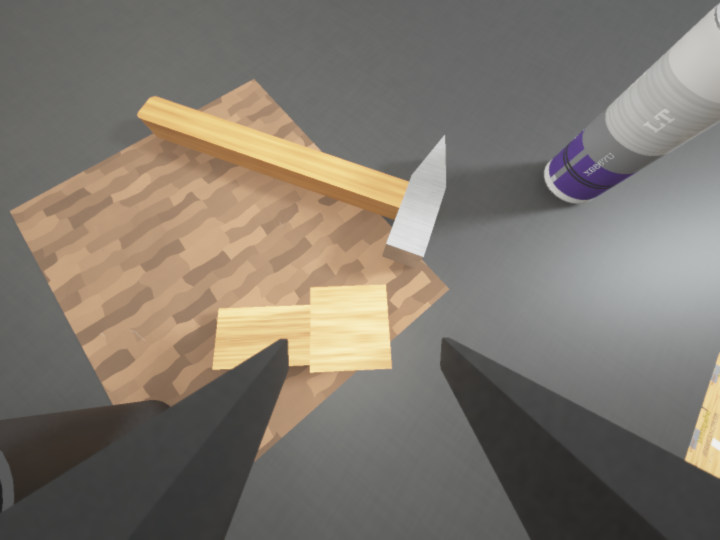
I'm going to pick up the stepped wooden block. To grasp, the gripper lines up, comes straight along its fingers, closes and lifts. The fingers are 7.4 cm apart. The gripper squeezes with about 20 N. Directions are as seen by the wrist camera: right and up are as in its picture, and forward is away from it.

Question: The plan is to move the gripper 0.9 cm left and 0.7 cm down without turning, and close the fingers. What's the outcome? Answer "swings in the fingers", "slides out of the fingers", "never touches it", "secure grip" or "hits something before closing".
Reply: never touches it

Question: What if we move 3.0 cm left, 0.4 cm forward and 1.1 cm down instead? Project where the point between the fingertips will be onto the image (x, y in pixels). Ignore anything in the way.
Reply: (304, 371)

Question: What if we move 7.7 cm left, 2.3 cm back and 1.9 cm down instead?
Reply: (173, 419)

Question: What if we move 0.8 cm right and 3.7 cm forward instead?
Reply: (377, 334)

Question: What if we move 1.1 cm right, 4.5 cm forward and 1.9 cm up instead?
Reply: (380, 301)
